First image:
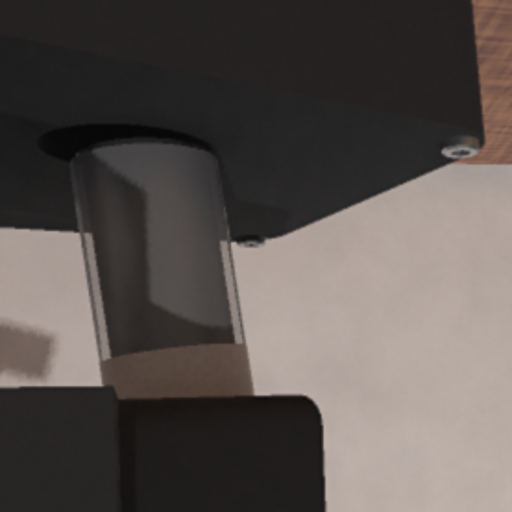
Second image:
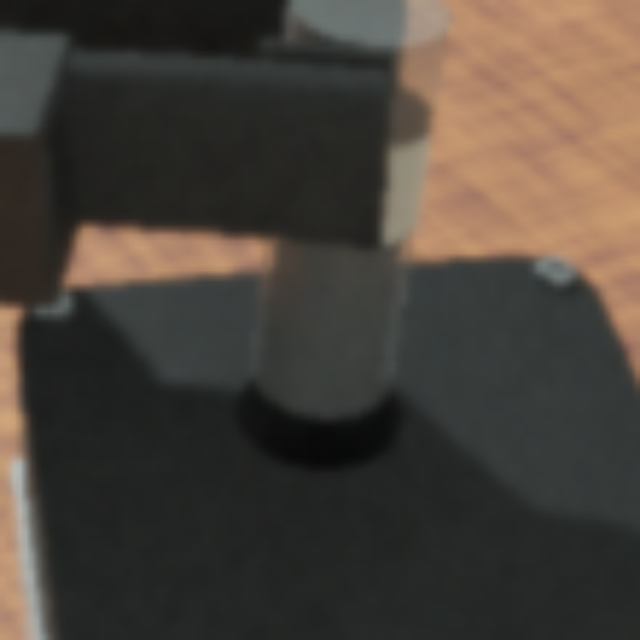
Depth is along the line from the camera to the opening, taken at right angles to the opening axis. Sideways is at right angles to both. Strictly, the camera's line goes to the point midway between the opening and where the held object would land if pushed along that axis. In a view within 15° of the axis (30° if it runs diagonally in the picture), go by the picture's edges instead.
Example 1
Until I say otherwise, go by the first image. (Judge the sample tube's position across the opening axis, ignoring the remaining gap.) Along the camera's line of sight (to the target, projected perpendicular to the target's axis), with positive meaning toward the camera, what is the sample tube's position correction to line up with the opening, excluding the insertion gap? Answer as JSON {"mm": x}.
{"mm": -3.6}
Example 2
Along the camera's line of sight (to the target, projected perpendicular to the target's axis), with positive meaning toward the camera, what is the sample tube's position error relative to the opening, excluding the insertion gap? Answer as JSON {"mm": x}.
{"mm": 3.6}
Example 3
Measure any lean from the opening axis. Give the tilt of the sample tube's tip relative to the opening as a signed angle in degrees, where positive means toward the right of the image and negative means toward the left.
-4°
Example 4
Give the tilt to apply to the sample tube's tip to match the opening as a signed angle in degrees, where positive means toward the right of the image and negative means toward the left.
+4°
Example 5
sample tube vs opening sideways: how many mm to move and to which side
1.9 mm, left
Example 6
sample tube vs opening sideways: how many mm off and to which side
1.9 mm, right
